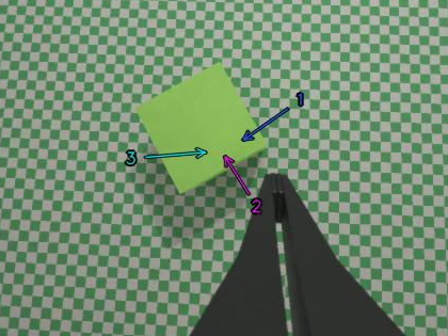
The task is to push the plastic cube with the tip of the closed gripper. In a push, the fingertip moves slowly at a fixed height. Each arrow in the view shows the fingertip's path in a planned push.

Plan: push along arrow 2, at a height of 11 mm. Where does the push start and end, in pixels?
From (248, 194) to (225, 156)

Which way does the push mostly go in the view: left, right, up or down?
up

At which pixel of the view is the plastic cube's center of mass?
(207, 131)

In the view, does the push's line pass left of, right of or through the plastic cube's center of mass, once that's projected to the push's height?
Through it

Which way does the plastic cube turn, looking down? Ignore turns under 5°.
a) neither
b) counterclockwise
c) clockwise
a
